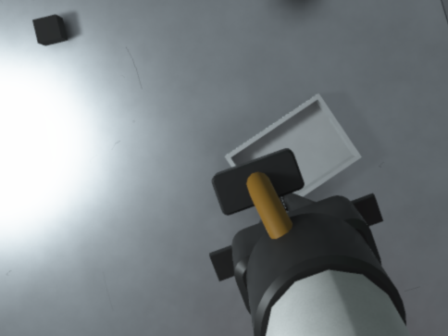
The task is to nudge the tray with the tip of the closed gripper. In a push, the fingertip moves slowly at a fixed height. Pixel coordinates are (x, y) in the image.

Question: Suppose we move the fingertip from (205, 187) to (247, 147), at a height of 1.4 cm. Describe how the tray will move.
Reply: It slides, and turns clockwise by about 15° (seen from above).
